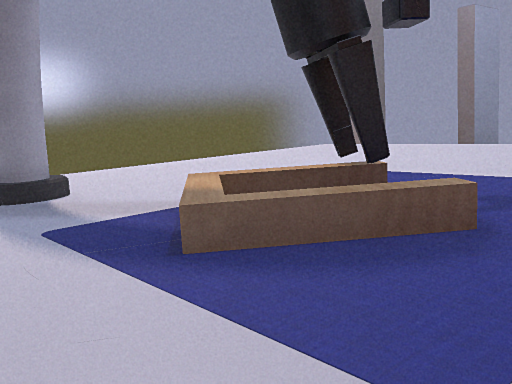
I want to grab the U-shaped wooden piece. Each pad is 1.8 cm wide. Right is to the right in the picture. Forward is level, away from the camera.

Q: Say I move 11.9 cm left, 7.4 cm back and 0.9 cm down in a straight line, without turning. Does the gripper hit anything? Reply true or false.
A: true
